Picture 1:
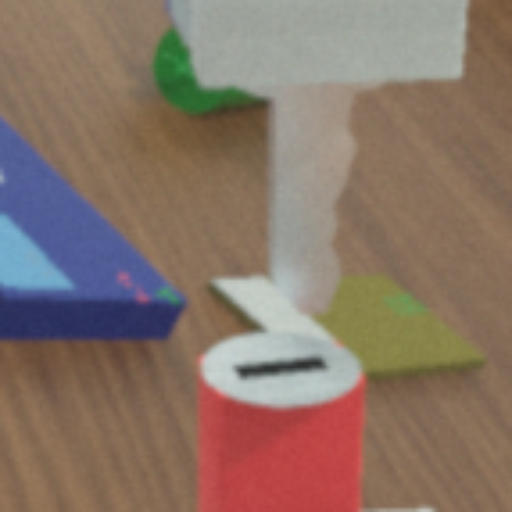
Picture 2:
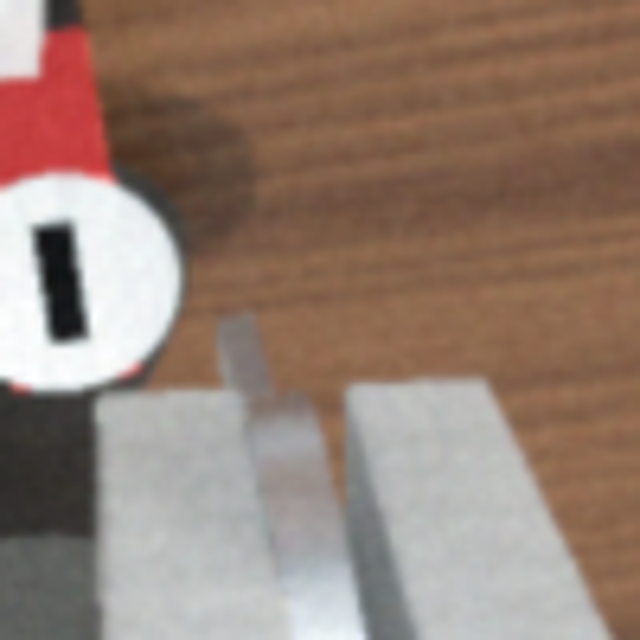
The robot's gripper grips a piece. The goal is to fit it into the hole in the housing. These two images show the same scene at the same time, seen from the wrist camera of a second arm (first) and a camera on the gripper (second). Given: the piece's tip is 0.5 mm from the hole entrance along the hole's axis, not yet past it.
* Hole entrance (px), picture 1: (280, 368)
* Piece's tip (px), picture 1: (310, 309)
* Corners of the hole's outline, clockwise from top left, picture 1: (231, 366), (320, 356), (329, 369), (239, 379)
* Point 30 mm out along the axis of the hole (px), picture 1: (287, 22)
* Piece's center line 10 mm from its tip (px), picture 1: (312, 205)
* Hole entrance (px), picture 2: (61, 282)
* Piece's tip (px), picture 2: (237, 349)
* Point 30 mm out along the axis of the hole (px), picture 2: (97, 573)
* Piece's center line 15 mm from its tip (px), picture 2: (269, 484)
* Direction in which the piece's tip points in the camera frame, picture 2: [-0.03, -0.30, 0.95]
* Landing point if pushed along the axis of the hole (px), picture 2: (235, 344)
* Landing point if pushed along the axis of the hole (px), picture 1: (310, 314)
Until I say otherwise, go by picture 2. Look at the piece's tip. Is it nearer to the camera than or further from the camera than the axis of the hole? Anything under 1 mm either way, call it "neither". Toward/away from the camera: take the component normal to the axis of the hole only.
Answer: Further
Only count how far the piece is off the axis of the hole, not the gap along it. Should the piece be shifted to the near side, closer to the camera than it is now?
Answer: Yes
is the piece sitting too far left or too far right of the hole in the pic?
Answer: too far right
